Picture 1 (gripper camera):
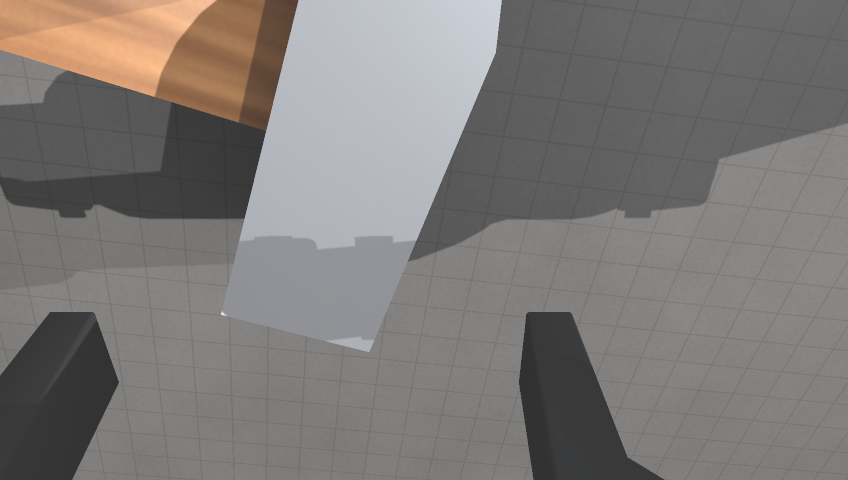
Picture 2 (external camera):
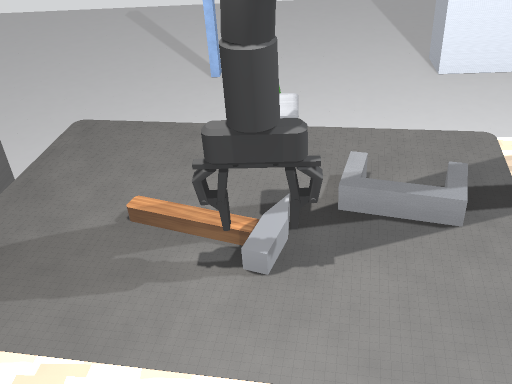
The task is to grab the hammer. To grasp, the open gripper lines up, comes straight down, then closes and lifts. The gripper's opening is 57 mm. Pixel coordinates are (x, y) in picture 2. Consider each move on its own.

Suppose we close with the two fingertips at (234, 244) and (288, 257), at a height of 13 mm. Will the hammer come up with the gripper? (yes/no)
yes

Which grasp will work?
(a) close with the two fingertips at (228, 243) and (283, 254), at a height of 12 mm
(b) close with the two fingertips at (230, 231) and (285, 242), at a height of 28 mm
(a)

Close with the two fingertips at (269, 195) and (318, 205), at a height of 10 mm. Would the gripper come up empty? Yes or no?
Yes

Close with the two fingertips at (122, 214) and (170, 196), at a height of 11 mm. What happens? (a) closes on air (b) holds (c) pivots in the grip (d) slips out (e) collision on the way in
c

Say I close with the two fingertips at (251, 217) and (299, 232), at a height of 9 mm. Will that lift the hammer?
Yes.

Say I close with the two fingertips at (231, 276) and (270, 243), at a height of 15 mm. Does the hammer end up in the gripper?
No.

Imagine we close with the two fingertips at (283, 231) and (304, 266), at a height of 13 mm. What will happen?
A finger hits the hammer on the way in.

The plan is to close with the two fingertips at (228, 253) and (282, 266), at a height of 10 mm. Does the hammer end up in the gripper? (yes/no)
yes

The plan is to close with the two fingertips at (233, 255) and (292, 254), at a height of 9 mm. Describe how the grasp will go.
It swings in the fingers, since they grip too far from its center of mass.

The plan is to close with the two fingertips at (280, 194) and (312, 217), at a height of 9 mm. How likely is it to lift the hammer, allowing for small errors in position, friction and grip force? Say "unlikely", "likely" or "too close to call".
unlikely

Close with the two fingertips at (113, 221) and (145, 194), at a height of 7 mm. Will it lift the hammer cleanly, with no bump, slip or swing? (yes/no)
no

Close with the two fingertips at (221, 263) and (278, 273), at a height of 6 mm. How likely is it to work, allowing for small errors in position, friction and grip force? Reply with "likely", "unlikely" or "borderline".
borderline
